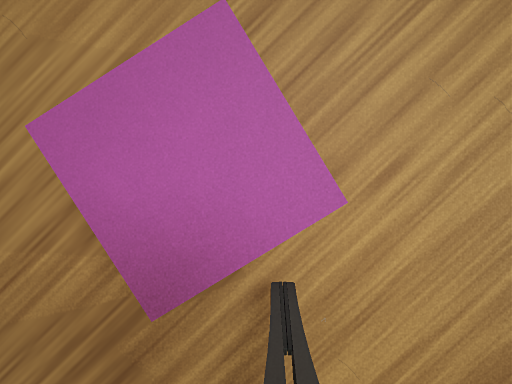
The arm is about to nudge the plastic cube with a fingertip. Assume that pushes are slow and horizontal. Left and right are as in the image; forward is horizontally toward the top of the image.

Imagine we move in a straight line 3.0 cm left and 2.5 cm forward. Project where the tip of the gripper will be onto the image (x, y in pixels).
(207, 224)

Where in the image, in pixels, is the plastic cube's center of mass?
(205, 166)

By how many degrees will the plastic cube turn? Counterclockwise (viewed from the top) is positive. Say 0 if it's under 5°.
-16

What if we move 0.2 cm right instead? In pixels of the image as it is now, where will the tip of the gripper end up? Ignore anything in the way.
(287, 285)
